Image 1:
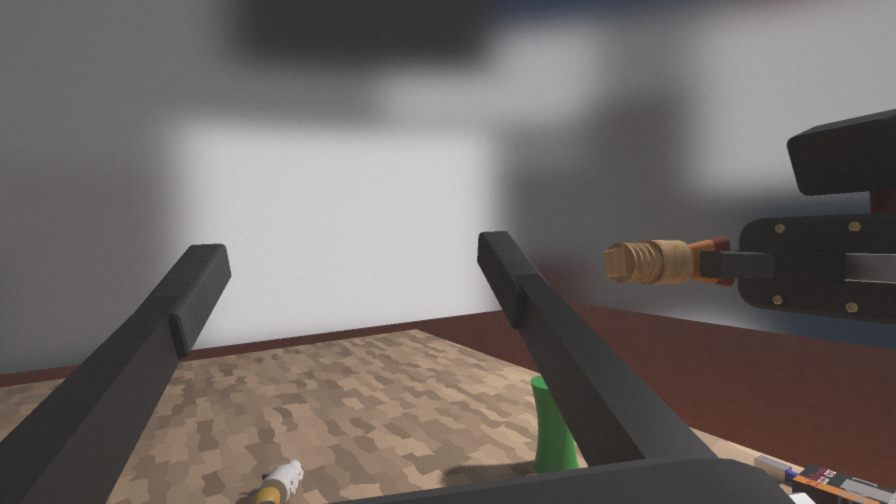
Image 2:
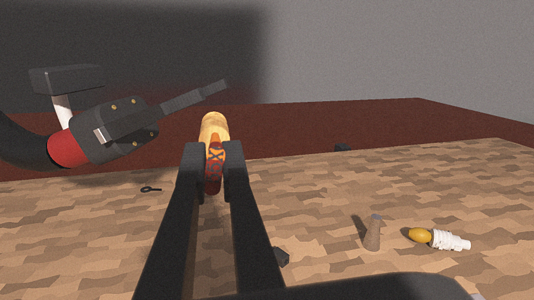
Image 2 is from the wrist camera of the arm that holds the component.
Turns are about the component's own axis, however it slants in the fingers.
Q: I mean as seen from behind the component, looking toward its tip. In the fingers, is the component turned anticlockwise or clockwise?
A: clockwise

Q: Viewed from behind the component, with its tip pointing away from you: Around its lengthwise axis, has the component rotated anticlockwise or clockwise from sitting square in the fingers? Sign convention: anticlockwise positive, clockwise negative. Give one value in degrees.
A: -9.3

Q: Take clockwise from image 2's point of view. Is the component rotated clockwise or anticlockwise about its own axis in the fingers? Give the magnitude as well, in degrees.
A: 9.3° clockwise
